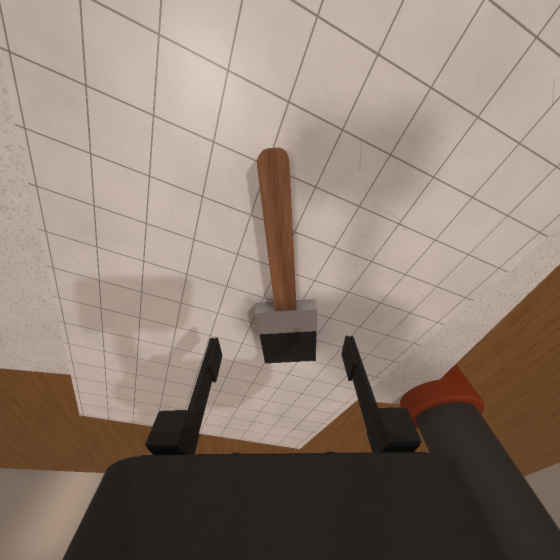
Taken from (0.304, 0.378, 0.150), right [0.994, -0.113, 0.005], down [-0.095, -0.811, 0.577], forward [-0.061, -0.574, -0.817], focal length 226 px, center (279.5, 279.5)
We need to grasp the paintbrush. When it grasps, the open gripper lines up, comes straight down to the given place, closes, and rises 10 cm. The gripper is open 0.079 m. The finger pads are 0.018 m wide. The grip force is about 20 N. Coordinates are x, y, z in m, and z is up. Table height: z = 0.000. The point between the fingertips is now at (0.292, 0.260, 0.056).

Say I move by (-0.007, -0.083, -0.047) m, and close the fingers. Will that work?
Yes

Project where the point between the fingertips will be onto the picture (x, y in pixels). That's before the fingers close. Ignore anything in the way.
(283, 361)

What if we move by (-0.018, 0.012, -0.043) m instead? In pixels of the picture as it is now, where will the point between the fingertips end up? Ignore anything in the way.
(256, 291)

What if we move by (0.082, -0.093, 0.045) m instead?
(413, 475)

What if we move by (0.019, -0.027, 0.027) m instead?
(317, 407)

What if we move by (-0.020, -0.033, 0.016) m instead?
(258, 398)
